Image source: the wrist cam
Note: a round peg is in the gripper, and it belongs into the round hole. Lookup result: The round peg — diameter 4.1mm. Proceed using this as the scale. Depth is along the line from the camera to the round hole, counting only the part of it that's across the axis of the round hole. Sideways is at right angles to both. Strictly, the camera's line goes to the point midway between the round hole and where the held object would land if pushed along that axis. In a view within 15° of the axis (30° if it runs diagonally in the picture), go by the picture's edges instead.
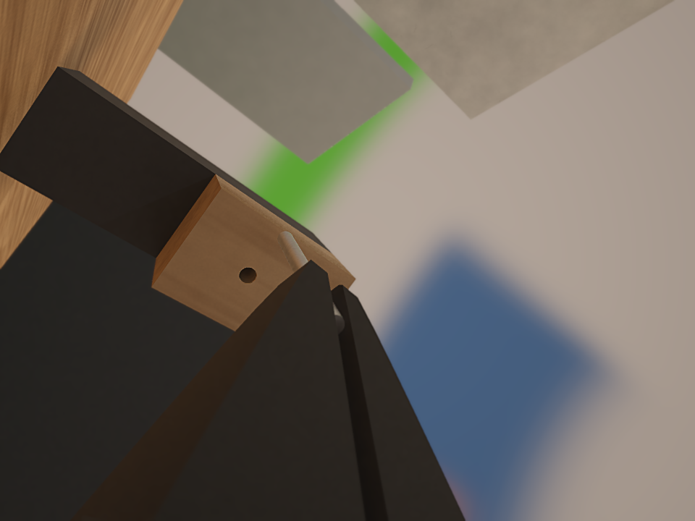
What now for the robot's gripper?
Shift the round peg 13.4 mm left and 7.5 mm farther from the camera. Then guide it straight in.
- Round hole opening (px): x=247, y=275
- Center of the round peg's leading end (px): x=285, y=238
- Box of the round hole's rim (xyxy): [239, 267, 256, 283]
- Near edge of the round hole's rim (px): x=244, y=268
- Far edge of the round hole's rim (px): x=251, y=282
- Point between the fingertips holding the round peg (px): x=318, y=288
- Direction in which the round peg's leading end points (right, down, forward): [-0.28, -0.34, 0.90]
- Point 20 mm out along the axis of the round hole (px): x=257, y=303
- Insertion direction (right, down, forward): [-0.31, -0.32, 0.90]
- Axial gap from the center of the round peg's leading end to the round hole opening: 7.2 mm
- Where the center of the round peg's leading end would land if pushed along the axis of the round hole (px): x=280, y=231
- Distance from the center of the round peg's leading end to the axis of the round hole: 15.4 mm
